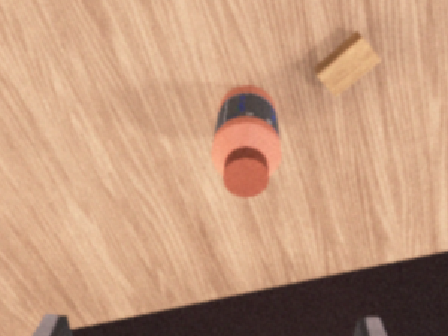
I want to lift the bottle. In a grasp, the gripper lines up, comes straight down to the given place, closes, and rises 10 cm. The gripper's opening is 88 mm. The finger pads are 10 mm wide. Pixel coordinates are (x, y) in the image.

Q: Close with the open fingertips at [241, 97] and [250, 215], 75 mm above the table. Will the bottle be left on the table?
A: No
